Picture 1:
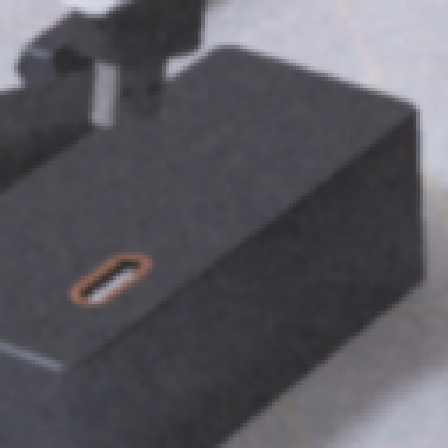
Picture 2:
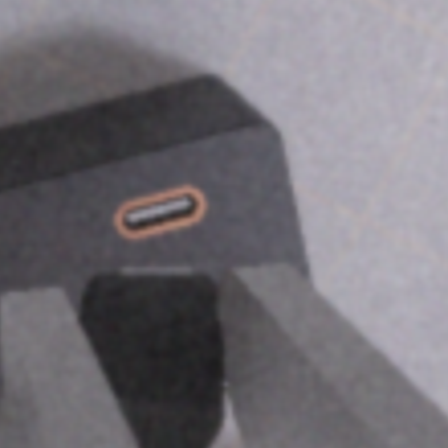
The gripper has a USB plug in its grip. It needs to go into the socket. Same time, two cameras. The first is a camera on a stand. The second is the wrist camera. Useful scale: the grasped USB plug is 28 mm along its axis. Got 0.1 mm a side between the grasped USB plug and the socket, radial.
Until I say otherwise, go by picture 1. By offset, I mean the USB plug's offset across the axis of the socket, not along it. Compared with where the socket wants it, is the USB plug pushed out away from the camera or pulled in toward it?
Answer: Pushed out
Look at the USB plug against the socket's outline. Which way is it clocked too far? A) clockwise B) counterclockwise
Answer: A
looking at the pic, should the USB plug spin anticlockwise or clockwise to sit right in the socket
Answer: anticlockwise
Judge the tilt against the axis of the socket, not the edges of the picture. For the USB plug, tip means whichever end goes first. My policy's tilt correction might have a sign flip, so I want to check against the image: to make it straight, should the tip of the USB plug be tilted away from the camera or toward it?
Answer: The tip should be tilted away from the camera.
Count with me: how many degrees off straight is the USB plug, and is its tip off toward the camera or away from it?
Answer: 11 degrees, toward the camera.
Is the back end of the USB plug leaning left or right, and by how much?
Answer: Right, 11°
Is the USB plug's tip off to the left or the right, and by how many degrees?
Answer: The left, 11°
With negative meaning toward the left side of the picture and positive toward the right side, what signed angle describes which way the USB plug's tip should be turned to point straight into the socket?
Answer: +11°
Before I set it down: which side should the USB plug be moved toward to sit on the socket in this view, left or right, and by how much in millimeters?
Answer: Left, 3.0 millimeters
